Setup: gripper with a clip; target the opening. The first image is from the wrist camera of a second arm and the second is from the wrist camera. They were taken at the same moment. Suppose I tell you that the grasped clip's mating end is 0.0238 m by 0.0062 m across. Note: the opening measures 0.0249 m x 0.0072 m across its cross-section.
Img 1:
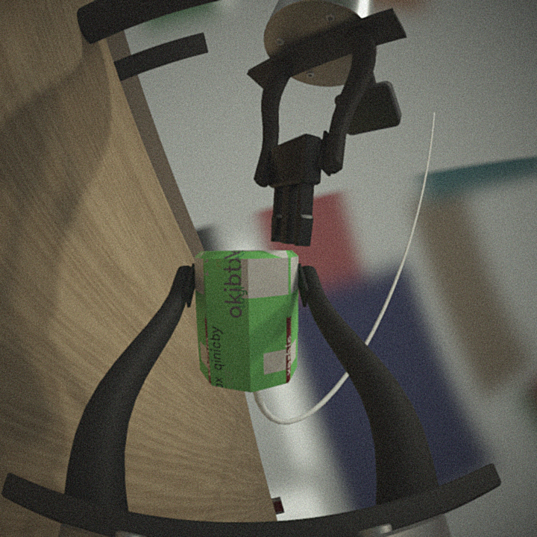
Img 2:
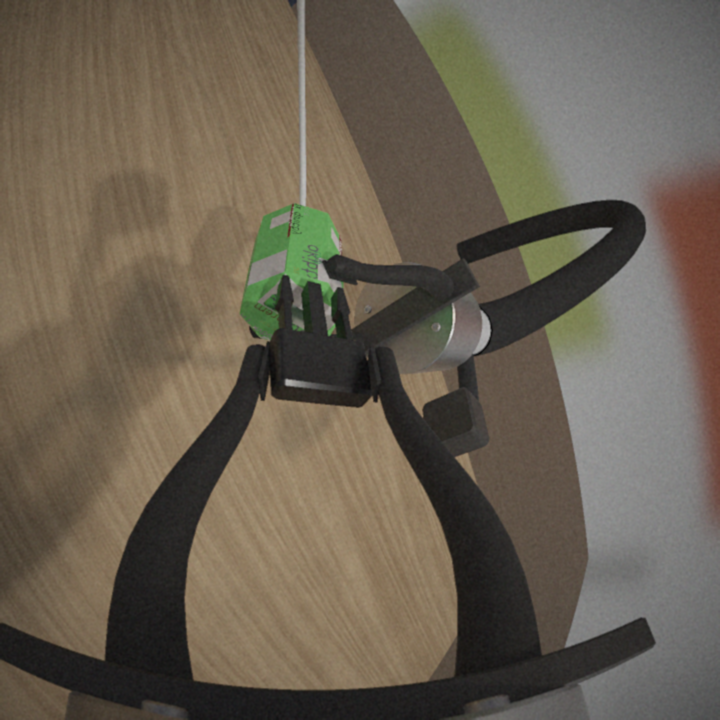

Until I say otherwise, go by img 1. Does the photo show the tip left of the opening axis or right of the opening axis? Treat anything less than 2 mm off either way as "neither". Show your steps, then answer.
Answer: Tip at (289, 243), opening at (251, 250)
Gap along the axis ≈ 2.5 mm
Pushed straight in, it lands at (289, 250)
Its miss has a component of 38.1 px right
Scale that way ≈ 2.57 px/mm
Offset = 38.1 / 2.57 = 14.8 mm
=> Right

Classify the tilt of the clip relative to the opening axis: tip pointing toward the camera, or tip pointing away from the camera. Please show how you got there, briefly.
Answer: If it were straight, the clip would be seen about 91° from end-on
It's seen about 87° from end-on
Its back end leans 91 - 87 = 4° toward the camera, so its tip points away from the camera
=> Away

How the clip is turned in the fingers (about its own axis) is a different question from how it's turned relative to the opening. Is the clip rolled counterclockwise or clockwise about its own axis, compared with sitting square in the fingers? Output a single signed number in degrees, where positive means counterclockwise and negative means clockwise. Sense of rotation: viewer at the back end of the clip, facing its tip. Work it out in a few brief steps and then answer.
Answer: Across its tip, its midline runs from (282, 243) to (295, 244)
Square in the fingers, that would run from (284, 243) to (293, 243)
So it's rolled about 21° clockwise
=> -21

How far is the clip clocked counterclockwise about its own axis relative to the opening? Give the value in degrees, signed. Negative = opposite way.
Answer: 21

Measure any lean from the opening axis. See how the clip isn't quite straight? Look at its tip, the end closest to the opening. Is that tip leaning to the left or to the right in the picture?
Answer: Left

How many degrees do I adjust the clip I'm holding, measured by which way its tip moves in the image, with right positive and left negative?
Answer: 4°

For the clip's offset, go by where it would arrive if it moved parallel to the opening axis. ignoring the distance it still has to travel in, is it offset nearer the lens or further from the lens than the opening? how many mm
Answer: further from the lens, 7.8 mm
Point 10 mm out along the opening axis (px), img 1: (250, 224)
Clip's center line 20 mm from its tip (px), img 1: (292, 194)
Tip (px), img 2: (310, 287)
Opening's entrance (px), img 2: (295, 314)
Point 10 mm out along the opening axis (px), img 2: (293, 335)
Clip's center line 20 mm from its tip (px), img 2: (316, 333)
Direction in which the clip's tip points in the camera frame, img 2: [-0.16, -0.80, 0.58]
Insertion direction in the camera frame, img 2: [-0.06, -0.80, 0.60]
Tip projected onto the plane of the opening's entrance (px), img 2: (310, 282)

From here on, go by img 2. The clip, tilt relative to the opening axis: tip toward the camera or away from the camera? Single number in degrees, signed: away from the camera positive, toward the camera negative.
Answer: 0
